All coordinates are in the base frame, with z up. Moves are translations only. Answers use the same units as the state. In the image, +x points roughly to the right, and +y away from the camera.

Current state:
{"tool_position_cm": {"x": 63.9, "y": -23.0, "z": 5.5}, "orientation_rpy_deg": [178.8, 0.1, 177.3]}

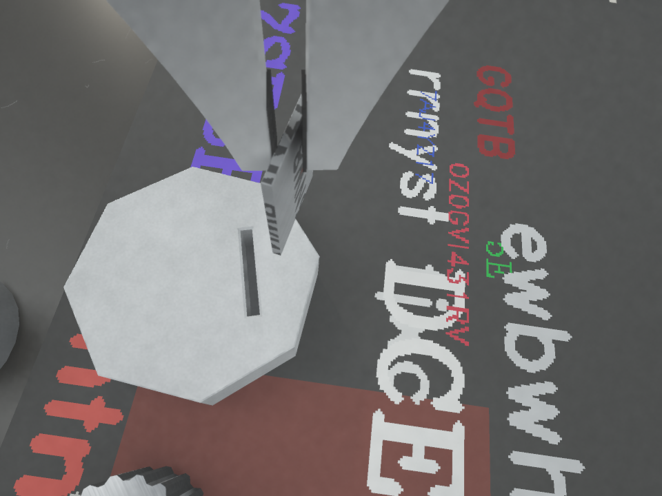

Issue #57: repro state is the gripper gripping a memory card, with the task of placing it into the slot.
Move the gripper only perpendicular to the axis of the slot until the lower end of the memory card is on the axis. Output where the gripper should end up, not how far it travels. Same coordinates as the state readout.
{"x": 62.6, "y": -23.9, "z": 5.5}

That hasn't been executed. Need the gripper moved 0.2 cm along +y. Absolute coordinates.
{"x": 63.9, "y": -22.8, "z": 5.5}
